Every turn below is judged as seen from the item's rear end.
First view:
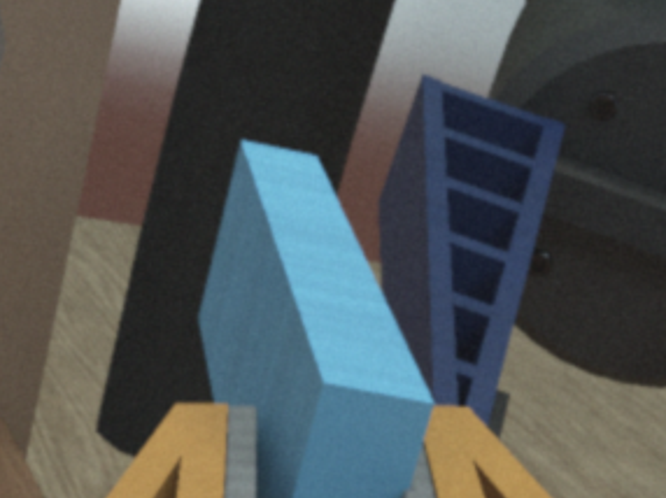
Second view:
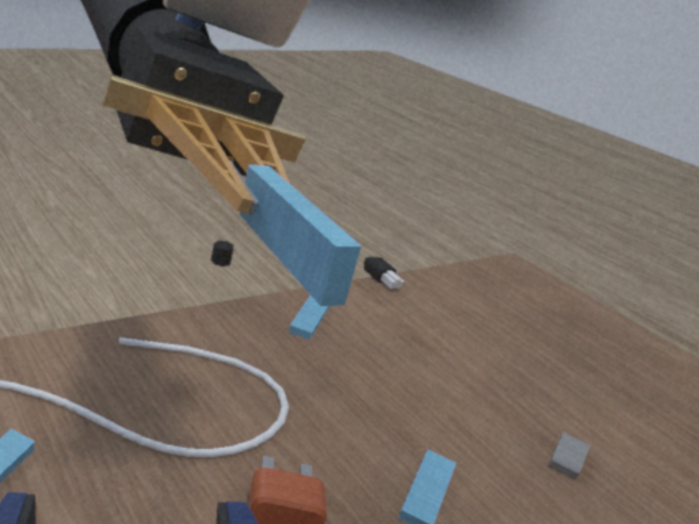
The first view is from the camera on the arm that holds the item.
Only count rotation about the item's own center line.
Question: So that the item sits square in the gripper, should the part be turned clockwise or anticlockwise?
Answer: Anticlockwise
